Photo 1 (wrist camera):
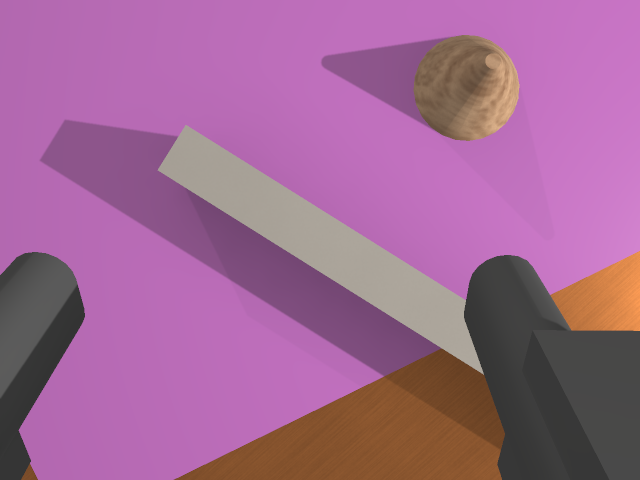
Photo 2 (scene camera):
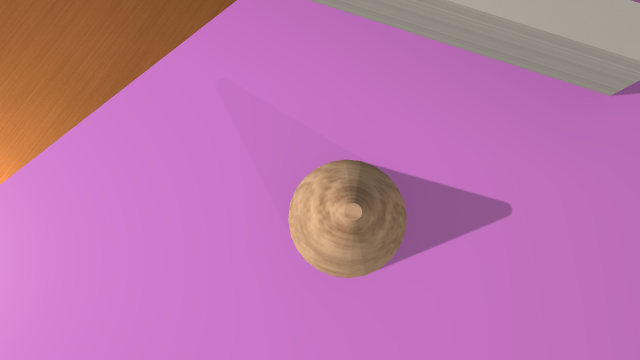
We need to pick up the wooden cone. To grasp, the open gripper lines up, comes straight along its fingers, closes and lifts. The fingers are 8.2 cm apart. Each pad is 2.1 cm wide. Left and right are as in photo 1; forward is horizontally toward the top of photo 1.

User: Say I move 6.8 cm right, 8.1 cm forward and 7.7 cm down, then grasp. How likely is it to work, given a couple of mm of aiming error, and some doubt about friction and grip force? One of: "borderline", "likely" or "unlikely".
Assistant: borderline

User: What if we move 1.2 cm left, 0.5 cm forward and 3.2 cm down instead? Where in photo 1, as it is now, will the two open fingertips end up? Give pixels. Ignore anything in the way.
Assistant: (89, 261) and (388, 263)

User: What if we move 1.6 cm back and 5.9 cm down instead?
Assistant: (163, 319) and (416, 321)
